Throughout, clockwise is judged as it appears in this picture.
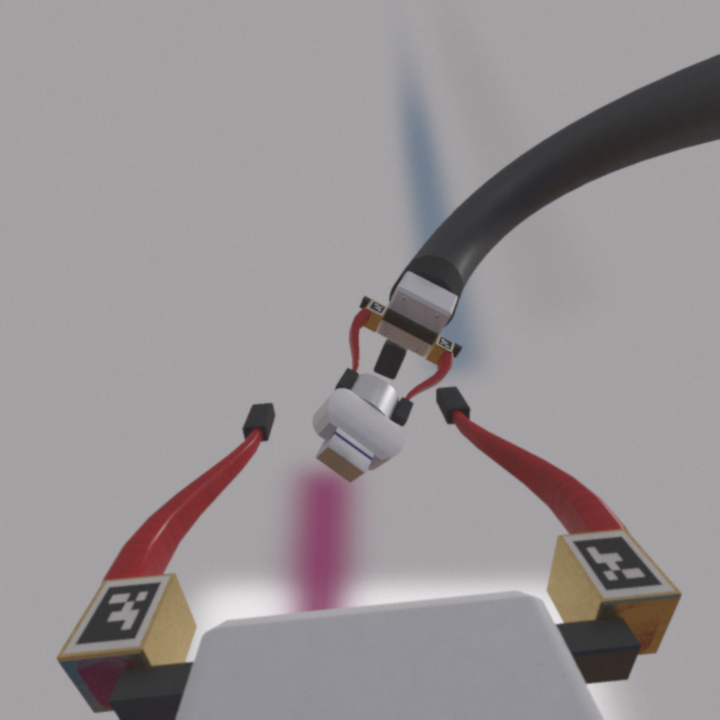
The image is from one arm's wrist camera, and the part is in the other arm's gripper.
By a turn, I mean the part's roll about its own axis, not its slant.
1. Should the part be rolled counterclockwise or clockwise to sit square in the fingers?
counterclockwise
